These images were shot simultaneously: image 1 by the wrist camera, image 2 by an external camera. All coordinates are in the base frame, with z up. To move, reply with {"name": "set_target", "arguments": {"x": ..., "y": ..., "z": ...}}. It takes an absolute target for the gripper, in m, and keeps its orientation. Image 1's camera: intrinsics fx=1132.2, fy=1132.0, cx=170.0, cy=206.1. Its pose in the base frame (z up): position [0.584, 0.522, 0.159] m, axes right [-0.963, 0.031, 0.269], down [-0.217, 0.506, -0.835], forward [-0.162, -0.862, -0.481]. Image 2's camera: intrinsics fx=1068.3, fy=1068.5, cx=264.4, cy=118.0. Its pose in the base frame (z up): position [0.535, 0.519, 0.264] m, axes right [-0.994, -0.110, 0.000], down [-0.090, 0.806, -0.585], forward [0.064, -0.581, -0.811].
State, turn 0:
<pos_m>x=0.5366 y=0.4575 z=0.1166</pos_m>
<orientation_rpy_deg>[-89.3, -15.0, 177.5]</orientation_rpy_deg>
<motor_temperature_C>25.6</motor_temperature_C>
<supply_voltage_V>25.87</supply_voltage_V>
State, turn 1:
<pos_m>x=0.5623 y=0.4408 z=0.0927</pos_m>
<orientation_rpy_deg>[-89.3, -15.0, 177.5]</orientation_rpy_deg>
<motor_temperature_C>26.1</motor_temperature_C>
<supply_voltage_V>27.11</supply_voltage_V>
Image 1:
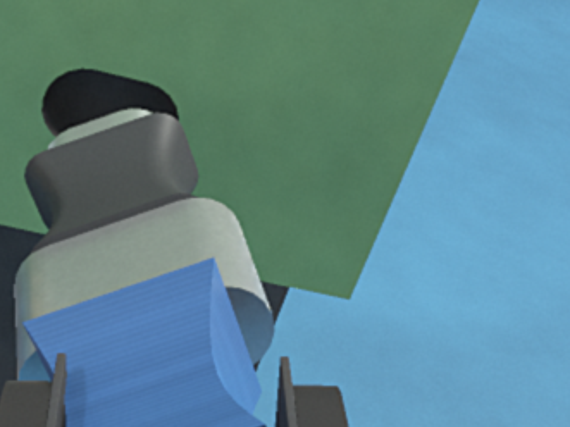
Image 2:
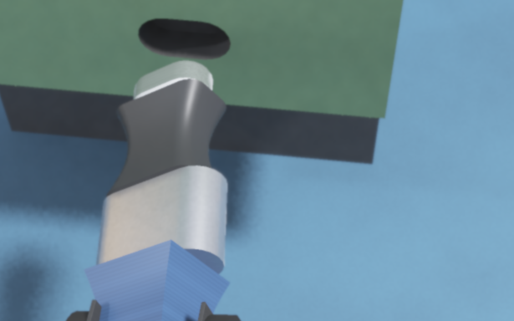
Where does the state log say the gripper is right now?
x=0.5623 y=0.4408 z=0.0927

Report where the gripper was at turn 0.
x=0.5366 y=0.4575 z=0.1166
